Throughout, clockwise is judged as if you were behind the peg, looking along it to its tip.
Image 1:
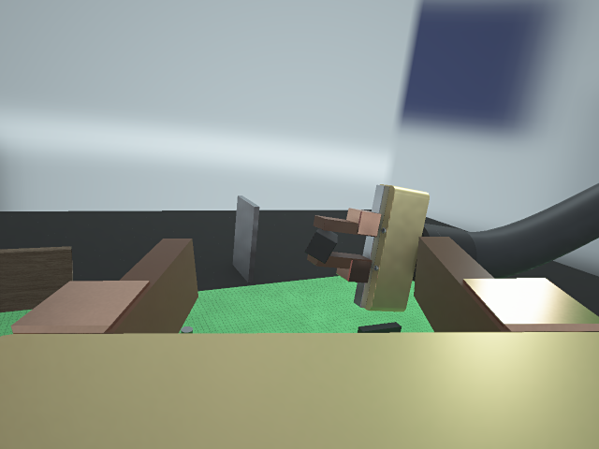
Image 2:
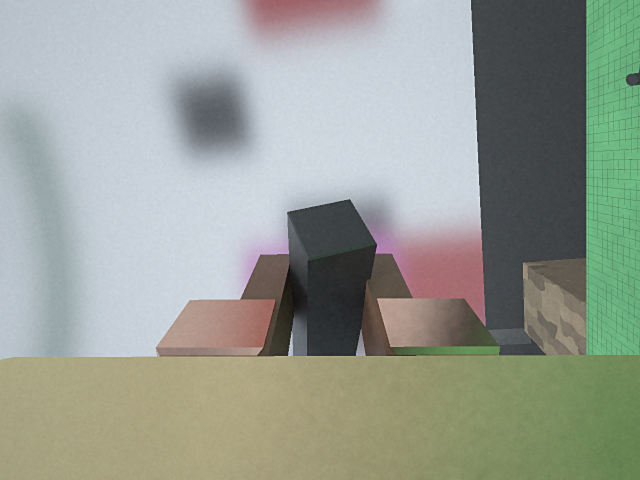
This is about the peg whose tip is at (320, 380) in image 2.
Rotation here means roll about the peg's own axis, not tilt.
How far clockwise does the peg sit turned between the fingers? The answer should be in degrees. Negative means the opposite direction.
-19
